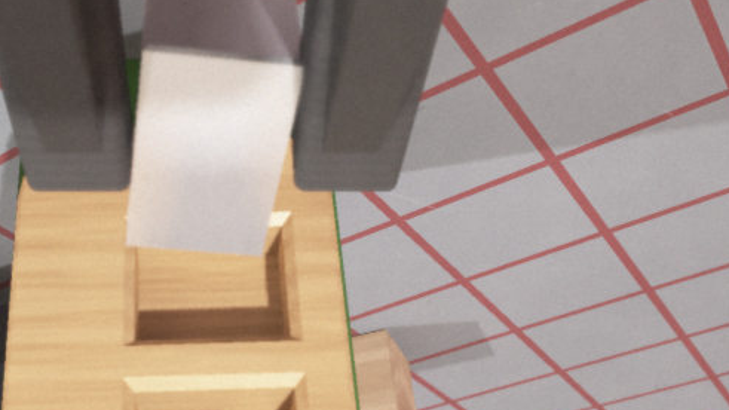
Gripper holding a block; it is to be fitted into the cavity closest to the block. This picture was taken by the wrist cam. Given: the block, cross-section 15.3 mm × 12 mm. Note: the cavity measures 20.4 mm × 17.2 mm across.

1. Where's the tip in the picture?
(193, 217)
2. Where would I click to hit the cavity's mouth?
(210, 276)
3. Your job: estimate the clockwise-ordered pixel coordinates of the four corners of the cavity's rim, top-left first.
(134, 224), (282, 220), (291, 331), (133, 336)
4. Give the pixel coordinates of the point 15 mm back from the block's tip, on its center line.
(209, 112)
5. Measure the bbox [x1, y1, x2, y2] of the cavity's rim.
[133, 220, 291, 336]
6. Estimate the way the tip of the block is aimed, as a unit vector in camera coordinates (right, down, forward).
[-0.13, 0.68, 0.72]
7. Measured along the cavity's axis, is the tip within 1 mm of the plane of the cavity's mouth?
No
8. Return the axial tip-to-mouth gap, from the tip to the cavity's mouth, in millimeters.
18.9
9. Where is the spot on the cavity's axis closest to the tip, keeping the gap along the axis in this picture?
(210, 195)
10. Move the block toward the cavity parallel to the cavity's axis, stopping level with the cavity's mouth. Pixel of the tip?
(195, 296)
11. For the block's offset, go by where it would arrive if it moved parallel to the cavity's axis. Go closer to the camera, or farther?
Farther.
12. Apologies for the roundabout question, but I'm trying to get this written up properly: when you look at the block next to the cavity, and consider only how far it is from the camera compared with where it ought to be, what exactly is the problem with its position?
It's too close to the camera
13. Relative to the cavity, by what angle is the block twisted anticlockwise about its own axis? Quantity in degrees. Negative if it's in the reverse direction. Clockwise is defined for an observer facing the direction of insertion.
-2
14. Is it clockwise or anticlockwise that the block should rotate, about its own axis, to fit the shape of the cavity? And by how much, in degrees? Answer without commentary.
2° anticlockwise
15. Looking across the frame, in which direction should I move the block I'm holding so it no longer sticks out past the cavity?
To the right.
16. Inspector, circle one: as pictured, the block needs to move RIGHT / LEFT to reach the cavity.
Right
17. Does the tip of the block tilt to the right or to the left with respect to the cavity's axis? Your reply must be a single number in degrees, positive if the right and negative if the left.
-8
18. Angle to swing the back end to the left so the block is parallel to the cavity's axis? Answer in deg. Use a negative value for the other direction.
8
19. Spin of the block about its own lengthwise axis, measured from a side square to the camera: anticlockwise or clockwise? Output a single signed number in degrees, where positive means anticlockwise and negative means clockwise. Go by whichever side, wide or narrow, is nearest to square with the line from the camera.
6
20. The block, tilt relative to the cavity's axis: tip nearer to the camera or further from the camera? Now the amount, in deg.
14° nearer
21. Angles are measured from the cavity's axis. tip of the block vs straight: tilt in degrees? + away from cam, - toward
-14°
